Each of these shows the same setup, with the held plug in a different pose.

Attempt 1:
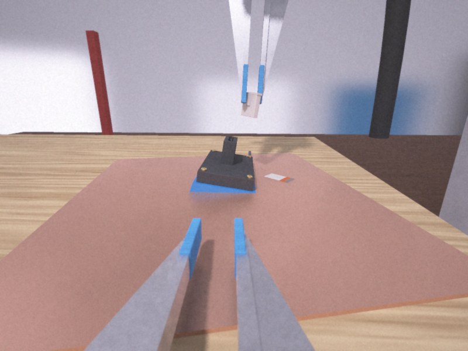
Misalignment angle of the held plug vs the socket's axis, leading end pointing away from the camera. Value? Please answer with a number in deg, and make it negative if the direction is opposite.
-3
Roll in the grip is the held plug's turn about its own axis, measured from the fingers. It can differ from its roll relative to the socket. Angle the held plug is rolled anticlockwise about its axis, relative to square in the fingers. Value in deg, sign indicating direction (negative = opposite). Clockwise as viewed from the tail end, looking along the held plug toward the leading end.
31
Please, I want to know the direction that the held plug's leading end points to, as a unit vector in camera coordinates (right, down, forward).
[-0.15, 0.95, 0.27]

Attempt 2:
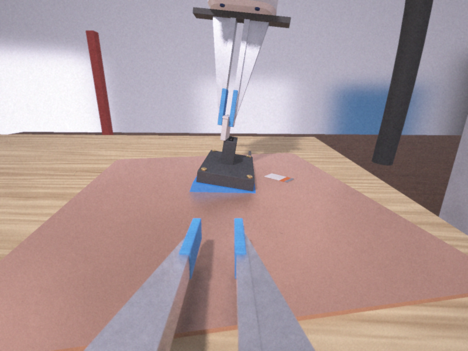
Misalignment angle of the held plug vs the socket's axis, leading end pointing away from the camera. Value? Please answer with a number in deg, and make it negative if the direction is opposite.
0
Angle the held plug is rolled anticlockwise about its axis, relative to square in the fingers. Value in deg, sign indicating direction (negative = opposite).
0
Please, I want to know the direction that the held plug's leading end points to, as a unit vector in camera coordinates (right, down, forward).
[-0.13, 0.94, 0.31]

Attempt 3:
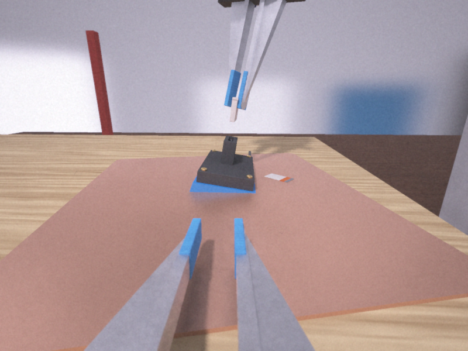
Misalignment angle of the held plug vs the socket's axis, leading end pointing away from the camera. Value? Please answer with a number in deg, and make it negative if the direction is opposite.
0
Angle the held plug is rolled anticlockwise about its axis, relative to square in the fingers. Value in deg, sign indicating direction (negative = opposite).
32
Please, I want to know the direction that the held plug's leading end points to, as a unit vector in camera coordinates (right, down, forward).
[-0.15, 0.94, 0.31]

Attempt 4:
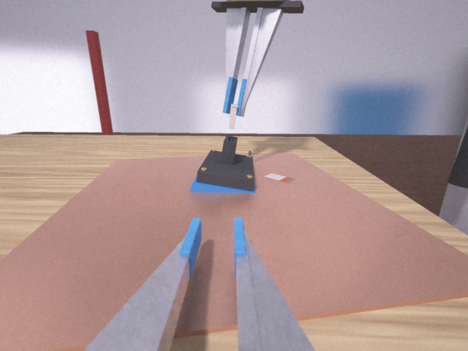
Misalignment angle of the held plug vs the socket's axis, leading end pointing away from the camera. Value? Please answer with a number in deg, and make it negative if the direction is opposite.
0
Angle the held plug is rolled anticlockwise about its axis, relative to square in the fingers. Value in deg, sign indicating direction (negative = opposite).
29
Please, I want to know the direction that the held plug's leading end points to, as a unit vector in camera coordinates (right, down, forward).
[-0.15, 0.94, 0.31]

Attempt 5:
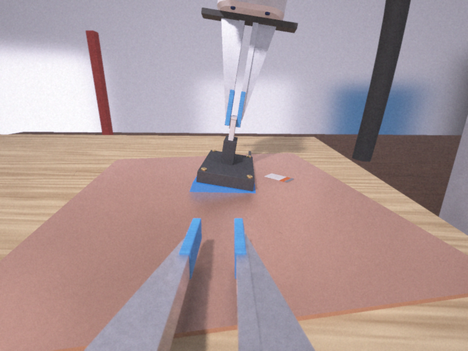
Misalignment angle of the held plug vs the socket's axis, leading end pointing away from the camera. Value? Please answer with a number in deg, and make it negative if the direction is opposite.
0
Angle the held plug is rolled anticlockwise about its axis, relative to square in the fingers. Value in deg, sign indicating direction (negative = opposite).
0
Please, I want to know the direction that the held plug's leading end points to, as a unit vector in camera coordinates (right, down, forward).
[-0.15, 0.94, 0.31]

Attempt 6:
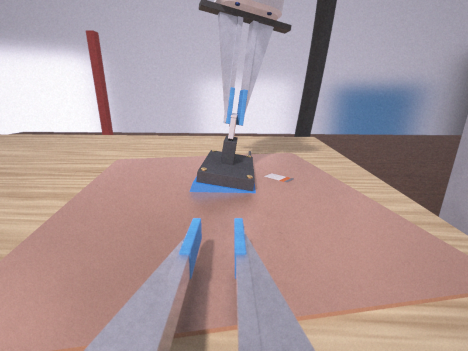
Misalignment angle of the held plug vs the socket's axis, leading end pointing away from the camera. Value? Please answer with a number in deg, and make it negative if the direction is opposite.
0
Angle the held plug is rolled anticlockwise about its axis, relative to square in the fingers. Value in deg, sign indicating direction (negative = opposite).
-21
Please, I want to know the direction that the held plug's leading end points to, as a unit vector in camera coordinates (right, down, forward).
[-0.15, 0.94, 0.32]

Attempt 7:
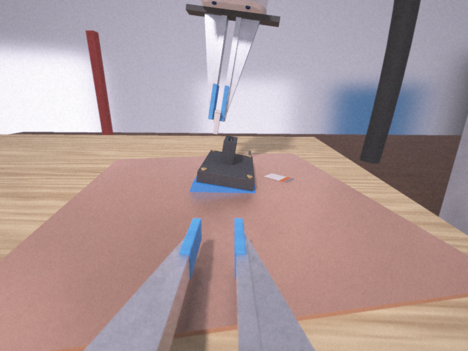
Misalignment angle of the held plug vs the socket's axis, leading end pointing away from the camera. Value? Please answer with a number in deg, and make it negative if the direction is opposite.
-3
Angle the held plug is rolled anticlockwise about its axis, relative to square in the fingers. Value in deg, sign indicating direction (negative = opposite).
9
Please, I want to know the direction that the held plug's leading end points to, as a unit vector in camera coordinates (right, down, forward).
[-0.16, 0.95, 0.26]

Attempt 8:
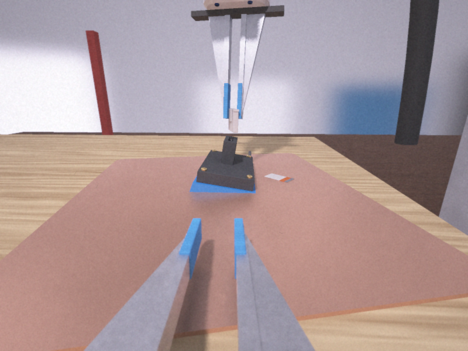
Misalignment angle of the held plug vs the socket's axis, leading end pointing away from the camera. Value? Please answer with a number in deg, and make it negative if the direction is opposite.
0
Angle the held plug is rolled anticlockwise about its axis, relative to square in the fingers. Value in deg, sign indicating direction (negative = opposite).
27
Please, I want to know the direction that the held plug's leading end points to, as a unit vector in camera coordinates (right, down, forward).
[-0.01, 0.95, 0.31]
